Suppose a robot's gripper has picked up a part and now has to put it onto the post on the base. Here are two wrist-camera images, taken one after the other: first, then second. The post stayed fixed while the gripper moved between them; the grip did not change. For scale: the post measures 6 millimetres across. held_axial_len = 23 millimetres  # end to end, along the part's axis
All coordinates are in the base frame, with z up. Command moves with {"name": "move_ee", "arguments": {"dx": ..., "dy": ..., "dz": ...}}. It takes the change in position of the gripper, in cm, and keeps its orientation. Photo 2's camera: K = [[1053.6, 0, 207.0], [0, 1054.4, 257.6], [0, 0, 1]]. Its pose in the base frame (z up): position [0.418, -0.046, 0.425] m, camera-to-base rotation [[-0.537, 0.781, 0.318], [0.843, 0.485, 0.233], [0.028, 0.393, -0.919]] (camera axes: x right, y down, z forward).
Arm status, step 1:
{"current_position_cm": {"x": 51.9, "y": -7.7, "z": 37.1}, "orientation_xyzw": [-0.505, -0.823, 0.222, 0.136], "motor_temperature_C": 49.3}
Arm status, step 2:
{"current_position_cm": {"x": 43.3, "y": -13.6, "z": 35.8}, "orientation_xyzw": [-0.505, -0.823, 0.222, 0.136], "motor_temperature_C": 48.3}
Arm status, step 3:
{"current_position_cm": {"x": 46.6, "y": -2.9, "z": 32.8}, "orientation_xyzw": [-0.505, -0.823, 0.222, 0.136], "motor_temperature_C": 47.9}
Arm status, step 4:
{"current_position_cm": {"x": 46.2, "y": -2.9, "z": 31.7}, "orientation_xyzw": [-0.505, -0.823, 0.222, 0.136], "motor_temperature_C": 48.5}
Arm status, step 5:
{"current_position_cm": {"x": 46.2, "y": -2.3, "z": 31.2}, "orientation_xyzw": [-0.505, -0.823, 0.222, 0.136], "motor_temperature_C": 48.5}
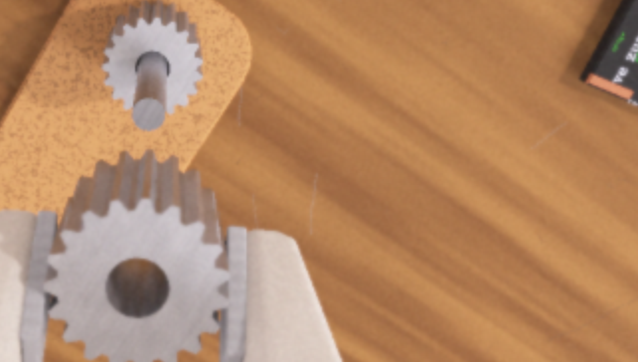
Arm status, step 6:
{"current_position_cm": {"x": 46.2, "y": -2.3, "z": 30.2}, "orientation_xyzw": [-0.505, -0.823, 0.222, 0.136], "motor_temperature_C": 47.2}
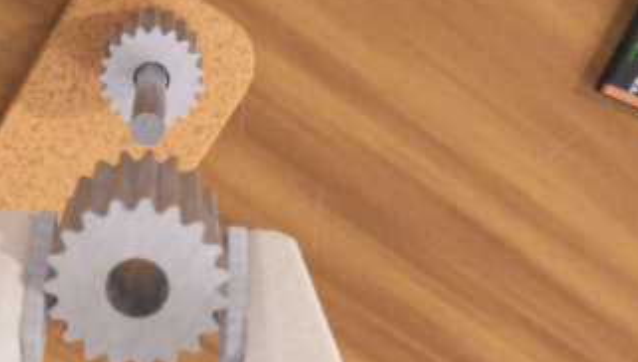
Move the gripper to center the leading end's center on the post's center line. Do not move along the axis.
{"name": "move_ee", "arguments": {"dx": -0.1, "dy": -0.1, "dz": 0.0}}
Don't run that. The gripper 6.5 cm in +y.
{"name": "move_ee", "arguments": {"dx": 0.0, "dy": 6.5, "dz": 0.0}}
